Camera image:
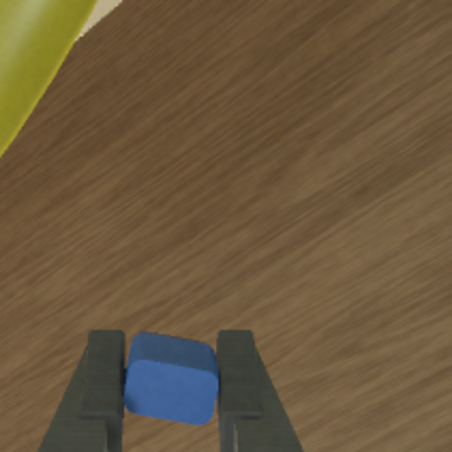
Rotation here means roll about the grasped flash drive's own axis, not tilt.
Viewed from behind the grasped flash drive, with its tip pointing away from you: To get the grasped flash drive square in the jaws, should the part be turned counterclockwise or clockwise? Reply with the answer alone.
Counterclockwise
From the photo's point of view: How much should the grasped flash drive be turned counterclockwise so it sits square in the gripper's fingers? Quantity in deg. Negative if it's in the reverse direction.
11
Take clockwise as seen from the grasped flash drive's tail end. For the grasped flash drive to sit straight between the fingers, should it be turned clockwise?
No
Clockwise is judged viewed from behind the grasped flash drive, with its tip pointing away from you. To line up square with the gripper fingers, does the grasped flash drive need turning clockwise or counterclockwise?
Counterclockwise
